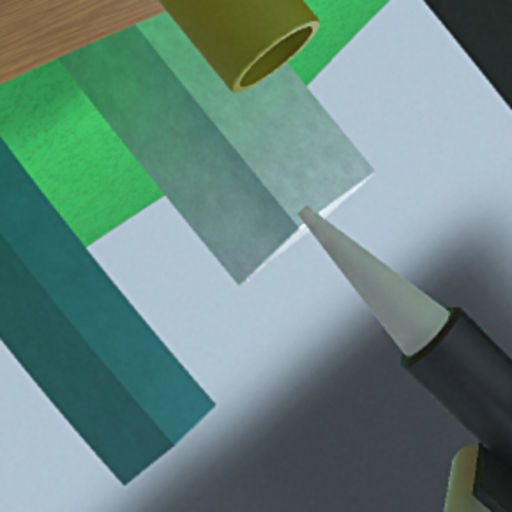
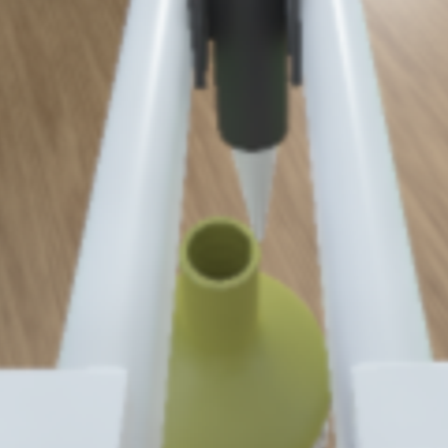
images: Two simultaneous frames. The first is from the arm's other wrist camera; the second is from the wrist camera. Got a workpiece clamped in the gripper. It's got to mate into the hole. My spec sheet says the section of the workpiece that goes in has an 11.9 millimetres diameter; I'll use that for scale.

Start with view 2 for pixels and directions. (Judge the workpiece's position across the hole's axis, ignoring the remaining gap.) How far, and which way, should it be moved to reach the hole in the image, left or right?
10.1 mm left
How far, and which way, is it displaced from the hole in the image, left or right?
10.1 mm right
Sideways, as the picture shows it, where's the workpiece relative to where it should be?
Too far right
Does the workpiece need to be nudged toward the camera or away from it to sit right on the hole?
Away from it
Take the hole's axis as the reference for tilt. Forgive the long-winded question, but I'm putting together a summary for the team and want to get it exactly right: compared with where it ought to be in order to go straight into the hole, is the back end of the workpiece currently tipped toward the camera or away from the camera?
Away
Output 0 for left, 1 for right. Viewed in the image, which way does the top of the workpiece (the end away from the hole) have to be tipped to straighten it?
1
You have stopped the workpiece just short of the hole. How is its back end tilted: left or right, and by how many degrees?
Left, 3°
